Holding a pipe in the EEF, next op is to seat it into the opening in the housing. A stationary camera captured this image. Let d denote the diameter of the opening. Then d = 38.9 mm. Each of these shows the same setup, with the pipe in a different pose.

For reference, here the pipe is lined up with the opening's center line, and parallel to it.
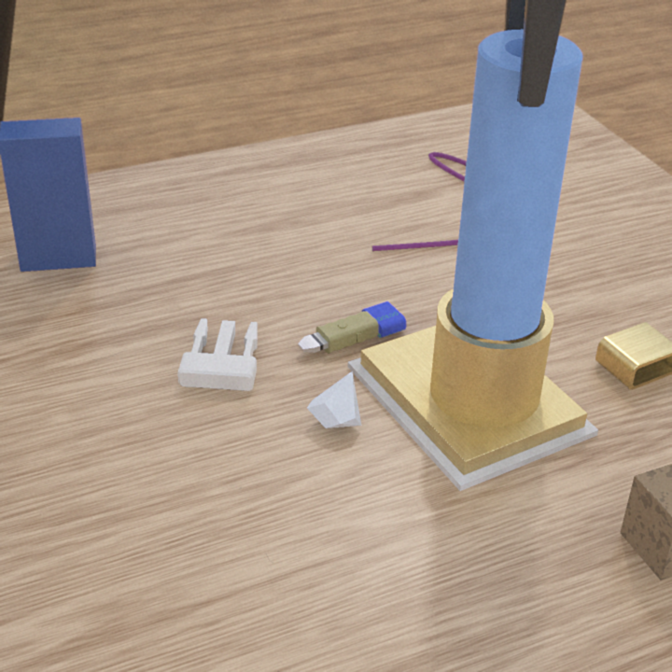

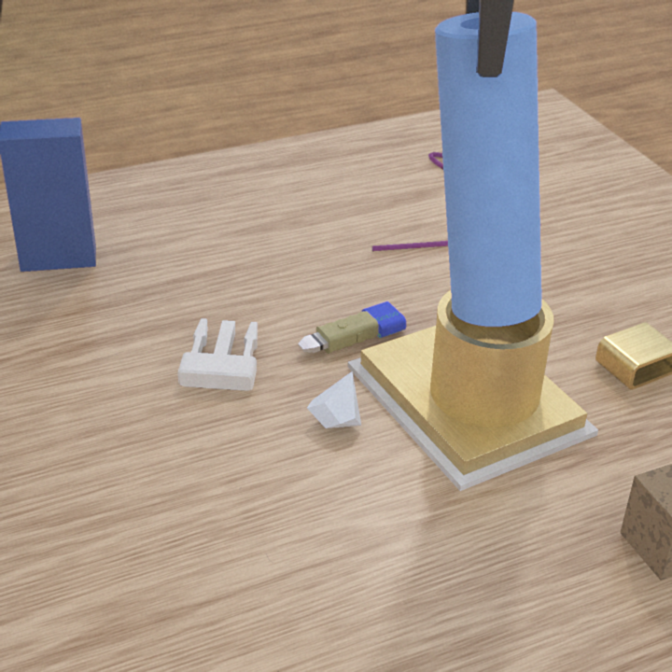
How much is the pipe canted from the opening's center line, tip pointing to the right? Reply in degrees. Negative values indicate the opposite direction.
+9

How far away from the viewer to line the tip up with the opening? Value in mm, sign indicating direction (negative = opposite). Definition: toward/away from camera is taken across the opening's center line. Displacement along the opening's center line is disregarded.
0
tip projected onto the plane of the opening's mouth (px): (495, 313)

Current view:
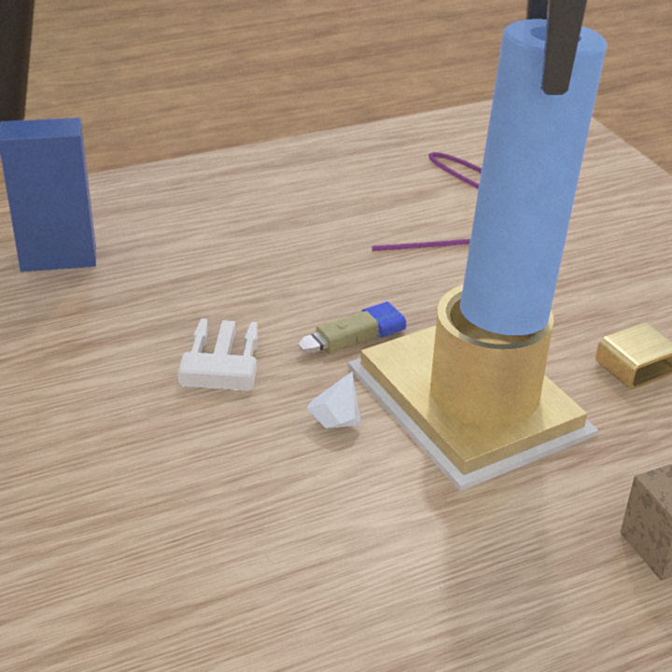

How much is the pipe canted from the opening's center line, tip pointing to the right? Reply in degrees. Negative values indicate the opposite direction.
-2

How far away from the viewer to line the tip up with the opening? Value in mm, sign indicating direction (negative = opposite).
+2
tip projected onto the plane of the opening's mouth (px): (503, 317)

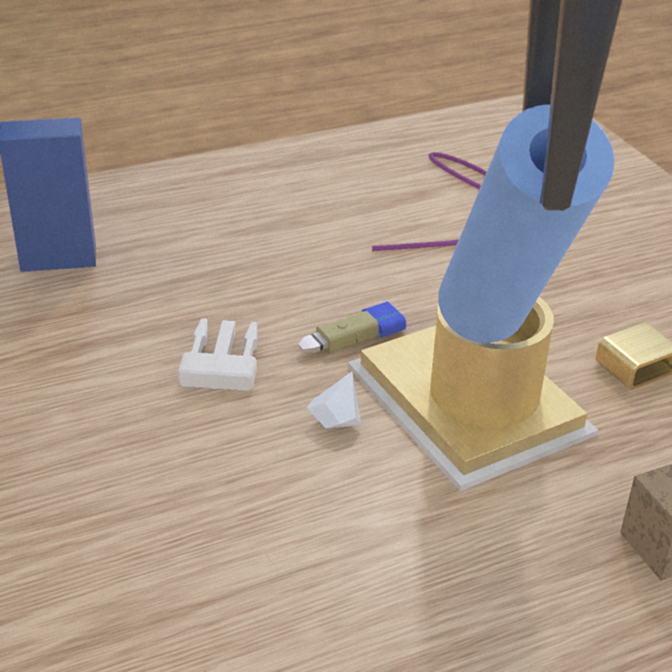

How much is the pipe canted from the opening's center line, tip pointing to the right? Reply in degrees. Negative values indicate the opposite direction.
-9

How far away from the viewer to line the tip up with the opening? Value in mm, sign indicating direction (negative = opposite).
+6
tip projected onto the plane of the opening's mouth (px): (480, 320)
